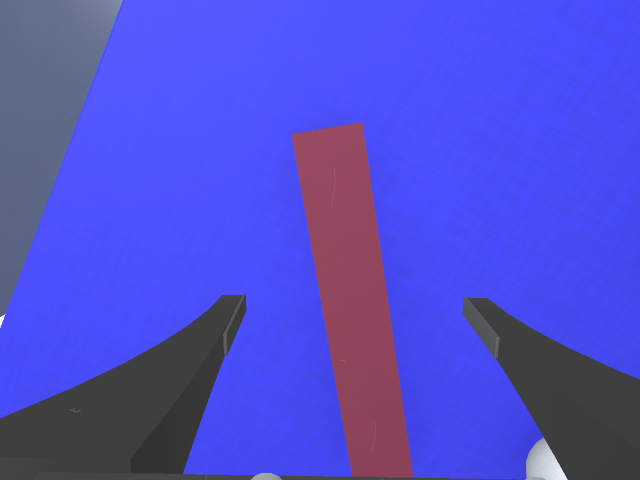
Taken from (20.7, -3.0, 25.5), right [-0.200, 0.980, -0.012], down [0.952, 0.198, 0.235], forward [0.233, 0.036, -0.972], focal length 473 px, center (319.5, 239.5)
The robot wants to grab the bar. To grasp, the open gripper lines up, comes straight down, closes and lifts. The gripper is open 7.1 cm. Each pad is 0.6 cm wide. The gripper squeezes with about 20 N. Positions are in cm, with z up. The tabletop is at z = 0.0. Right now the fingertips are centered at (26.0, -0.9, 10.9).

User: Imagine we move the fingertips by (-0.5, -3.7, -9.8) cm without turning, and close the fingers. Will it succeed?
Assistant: No

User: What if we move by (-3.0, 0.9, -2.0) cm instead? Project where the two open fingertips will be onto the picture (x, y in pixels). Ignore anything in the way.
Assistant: (294, 209) and (494, 211)
